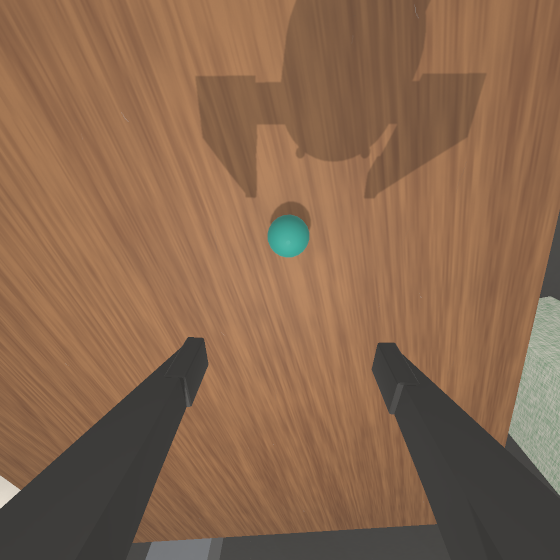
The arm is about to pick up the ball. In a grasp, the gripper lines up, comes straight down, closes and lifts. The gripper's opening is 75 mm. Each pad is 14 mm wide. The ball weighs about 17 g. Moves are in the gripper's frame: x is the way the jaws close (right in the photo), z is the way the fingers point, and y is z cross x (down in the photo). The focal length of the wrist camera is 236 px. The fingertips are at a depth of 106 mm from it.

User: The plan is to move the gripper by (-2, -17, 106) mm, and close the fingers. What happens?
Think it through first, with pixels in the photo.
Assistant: Open fingertips: (242, 245) and (333, 246)
Their height above the table: 40 mm
Way in: clear.
Between the pads: nothing. They close 2 mm short of it.
Answer: The fingers miss it, and close on air.
